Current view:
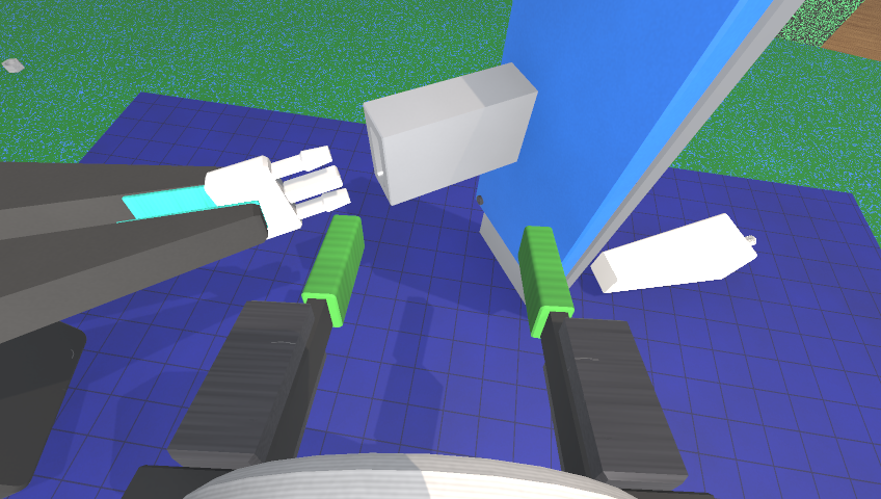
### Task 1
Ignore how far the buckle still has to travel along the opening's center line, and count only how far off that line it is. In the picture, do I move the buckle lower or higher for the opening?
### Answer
Move it higher in the picture.
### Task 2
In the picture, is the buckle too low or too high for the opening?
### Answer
It's too low in the picture.
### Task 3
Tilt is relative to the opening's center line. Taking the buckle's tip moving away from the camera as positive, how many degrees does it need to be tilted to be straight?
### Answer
8°
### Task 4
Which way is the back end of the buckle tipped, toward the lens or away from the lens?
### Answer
Away from the lens
